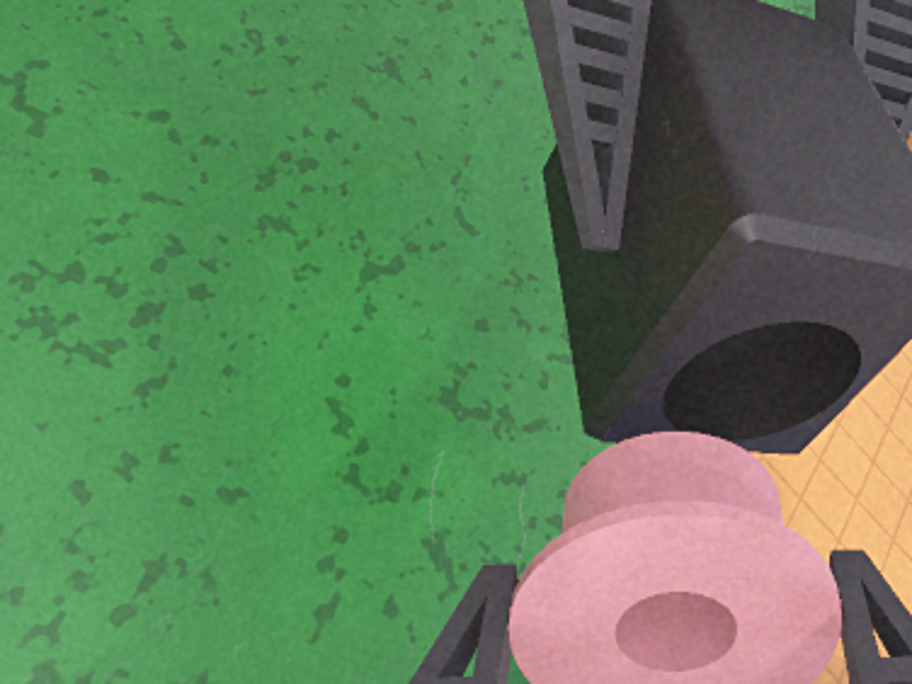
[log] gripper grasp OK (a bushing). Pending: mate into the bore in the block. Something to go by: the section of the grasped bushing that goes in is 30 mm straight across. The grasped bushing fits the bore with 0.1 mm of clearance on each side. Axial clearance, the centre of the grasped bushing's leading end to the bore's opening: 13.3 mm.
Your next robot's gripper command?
Tilt the bushing's rear end 7.3° right and 17.9° to the far side, pivoting on its leading end. Shift the bushing 17 mm right and 3 mm to the near side. Then push it straight in.
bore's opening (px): [763, 385]
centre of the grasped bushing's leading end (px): [672, 512]
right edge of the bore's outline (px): [861, 357]
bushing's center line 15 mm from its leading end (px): [675, 609]
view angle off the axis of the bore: 60.1°
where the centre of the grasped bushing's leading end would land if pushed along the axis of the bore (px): [653, 427]
